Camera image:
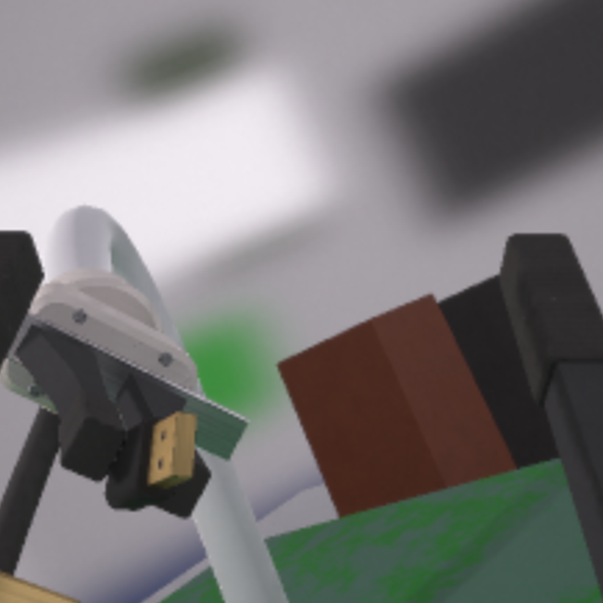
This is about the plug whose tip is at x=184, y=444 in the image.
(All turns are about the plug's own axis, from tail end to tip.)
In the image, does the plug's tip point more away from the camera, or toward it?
Toward
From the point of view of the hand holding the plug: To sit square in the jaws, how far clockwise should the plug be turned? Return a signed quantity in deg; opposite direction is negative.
-16
